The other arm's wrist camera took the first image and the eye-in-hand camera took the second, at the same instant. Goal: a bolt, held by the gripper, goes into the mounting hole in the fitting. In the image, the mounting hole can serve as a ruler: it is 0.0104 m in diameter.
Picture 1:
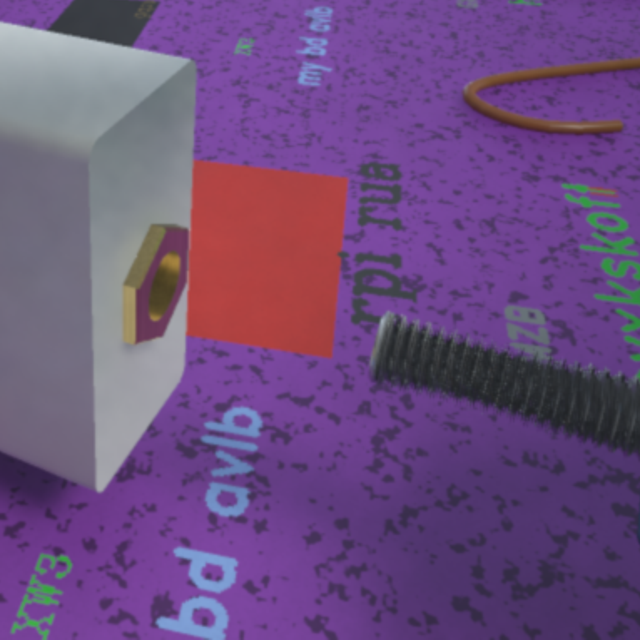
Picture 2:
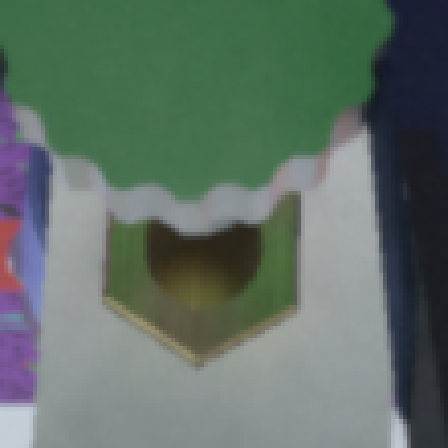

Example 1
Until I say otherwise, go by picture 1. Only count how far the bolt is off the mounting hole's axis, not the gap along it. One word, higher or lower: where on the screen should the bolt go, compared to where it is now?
lower

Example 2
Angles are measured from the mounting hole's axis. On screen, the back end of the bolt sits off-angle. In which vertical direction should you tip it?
Down

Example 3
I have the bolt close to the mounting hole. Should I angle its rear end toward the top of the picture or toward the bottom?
Bottom

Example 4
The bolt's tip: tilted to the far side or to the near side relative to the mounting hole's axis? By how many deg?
1 degree to the near side

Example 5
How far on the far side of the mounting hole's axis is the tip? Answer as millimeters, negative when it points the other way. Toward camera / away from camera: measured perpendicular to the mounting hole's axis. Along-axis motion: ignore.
0.5

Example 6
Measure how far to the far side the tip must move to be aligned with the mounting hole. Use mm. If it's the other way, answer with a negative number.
-0.5
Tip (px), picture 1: [377, 346]
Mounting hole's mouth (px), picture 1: [164, 285]
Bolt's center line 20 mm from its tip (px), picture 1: [541, 391]
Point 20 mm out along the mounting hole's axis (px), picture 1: [298, 326]
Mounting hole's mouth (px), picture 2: [203, 244]
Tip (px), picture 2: [200, 168]
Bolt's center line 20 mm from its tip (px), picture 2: [196, 107]
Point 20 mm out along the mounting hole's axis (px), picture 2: [208, 195]
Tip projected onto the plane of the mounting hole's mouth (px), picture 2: [193, 246]
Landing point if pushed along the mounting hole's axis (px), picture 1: [167, 281]

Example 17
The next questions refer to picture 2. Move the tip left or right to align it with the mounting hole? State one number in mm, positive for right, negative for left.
0.8

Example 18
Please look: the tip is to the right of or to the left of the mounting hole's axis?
Left
